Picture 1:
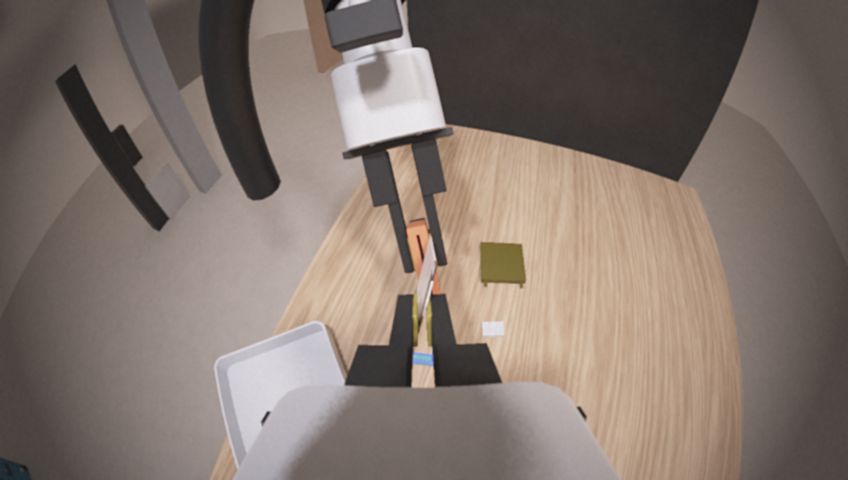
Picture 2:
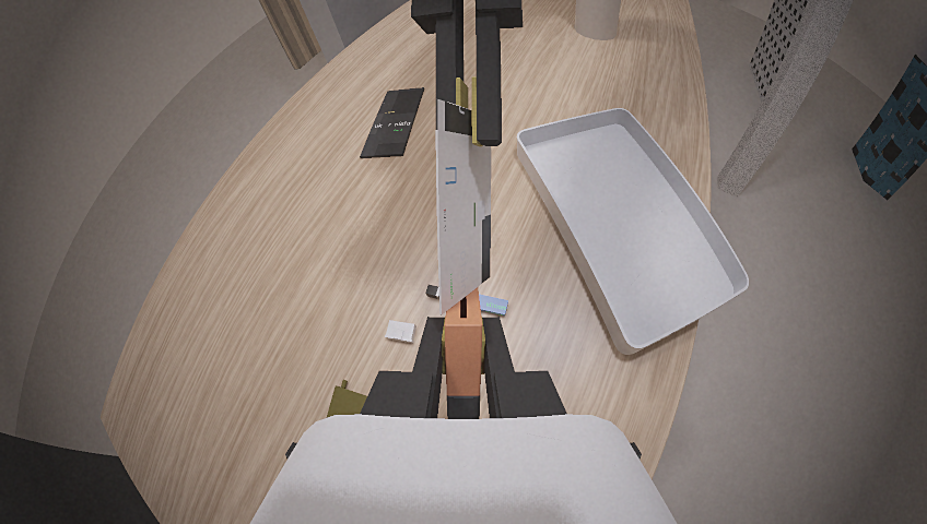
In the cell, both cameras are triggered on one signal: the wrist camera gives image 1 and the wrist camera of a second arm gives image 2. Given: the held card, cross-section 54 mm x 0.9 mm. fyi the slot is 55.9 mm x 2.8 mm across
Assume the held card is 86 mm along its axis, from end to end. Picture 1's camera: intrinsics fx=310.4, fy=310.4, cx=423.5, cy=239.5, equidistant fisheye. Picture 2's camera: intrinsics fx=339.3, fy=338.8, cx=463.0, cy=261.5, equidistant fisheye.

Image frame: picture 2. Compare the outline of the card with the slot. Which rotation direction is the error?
Clockwise
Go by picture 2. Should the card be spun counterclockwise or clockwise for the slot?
Counterclockwise
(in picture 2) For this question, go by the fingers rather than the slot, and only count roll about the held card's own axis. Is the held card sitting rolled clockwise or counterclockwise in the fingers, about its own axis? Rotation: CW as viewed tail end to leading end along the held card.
Clockwise
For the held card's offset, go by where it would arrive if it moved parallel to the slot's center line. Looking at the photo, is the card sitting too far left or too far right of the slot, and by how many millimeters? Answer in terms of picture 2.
Too far right, 2.4 mm
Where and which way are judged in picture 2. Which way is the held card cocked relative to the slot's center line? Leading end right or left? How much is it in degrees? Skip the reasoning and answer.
0°
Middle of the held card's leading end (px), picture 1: (422,269)
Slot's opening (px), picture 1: (425,269)
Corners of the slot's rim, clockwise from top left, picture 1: (415,235), (419,234), (434,301), (431,301)
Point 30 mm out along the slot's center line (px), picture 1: (425,281)
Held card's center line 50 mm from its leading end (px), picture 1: (422,291)
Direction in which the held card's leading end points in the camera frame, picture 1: [-0.01, -0.19, 0.98]
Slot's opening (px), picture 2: (463,293)
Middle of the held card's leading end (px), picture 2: (468,293)
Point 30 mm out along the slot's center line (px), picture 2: (463,232)
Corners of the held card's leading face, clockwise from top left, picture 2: (441,313), (487,278), (489,278), (443,313)
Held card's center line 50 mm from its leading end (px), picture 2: (468,188)
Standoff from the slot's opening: 0.2 mm
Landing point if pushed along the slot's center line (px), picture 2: (468,294)
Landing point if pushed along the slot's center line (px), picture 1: (422,268)
